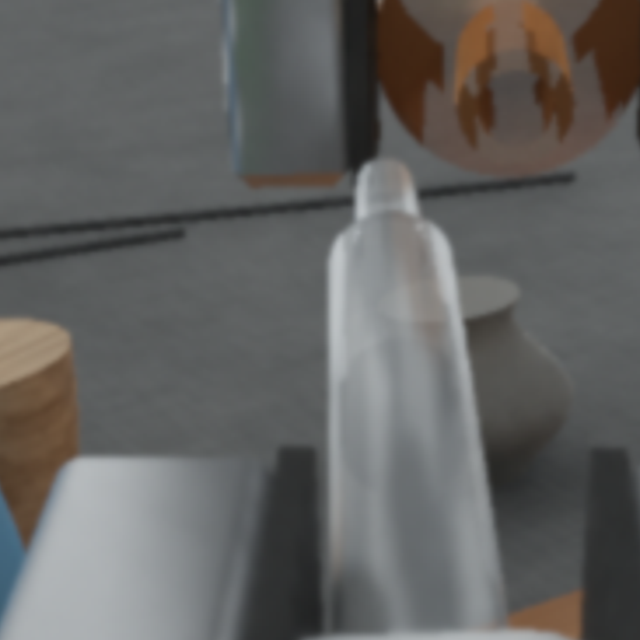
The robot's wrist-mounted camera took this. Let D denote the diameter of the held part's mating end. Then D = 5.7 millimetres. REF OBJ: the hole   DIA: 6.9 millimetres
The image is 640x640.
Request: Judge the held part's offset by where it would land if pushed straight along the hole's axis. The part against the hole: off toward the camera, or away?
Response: away

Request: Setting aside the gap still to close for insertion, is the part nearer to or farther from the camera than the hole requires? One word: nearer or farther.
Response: farther

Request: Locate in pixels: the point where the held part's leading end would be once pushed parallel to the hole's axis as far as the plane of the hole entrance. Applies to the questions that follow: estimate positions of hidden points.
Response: (389, 135)

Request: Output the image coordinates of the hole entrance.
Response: (515, 108)

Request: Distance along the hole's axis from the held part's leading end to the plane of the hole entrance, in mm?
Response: 13 mm

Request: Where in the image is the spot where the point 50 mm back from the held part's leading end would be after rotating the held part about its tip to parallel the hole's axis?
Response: (356, 477)

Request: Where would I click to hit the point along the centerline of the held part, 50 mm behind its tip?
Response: (407, 475)

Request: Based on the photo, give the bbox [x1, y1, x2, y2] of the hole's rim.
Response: [477, 70, 553, 144]

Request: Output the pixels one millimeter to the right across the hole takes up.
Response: 11.1

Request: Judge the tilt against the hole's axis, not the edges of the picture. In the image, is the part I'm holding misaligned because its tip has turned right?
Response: No

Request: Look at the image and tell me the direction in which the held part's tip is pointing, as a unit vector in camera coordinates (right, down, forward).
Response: [-0.05, -0.53, 0.85]

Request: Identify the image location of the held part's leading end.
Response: (384, 184)

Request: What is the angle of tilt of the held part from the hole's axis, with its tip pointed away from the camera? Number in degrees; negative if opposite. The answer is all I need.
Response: 0.1

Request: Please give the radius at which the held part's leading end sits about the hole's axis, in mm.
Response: 12 mm
